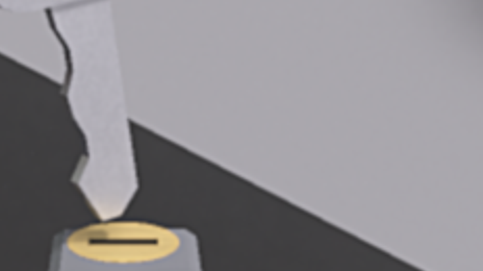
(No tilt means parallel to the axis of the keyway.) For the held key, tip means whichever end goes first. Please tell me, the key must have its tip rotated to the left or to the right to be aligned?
To the left.

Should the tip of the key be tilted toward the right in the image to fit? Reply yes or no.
no

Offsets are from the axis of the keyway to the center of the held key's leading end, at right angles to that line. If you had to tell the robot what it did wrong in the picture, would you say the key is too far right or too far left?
I'd say it's too far left.

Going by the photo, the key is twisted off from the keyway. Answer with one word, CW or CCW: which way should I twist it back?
CW
